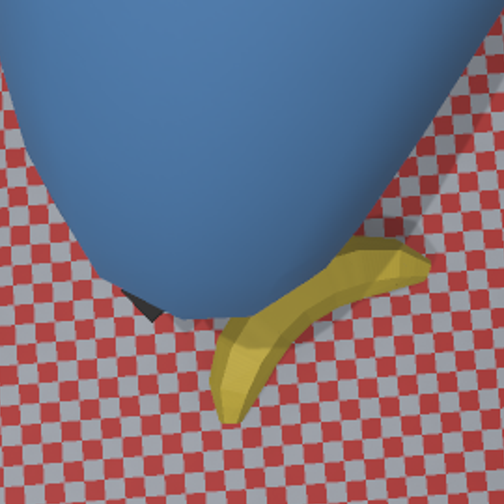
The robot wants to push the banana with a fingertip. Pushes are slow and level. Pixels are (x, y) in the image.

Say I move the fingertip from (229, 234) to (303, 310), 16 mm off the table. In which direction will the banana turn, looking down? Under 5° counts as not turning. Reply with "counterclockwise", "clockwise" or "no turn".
no turn
